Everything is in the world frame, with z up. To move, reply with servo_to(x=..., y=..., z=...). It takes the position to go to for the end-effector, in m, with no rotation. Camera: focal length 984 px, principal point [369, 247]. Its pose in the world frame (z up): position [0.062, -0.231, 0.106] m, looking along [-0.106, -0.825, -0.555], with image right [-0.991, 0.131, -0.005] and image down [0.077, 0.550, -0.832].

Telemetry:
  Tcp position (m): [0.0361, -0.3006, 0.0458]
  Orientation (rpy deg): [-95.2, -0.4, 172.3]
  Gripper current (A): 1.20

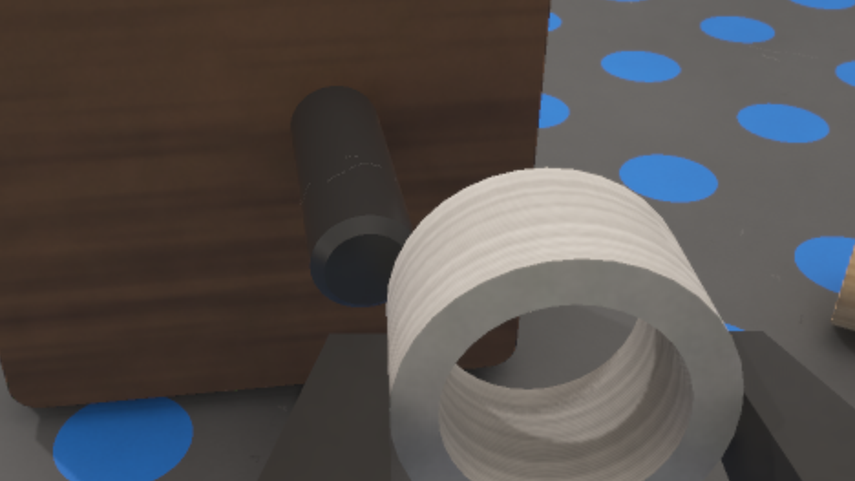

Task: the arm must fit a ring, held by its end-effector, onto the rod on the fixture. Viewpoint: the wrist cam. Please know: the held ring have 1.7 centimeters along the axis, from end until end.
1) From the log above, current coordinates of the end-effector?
[0.0361, -0.3006, 0.0458]
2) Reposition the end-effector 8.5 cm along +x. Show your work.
Now at [0.0361, -0.3006, 0.0458]
Move by [0.0850, 0.0000, 0.0000]
x: 0.0361 + 0.0850 = 0.1211
y: -0.3006 + 0.0000 = -0.3006
z: 0.0458 + 0.0000 = 0.0458
Final answer: servo_to(x=0.1211, y=-0.3006, z=0.0458)
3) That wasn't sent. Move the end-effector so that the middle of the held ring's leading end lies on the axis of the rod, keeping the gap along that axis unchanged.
servo_to(x=0.0518, y=-0.3006, z=0.0459)
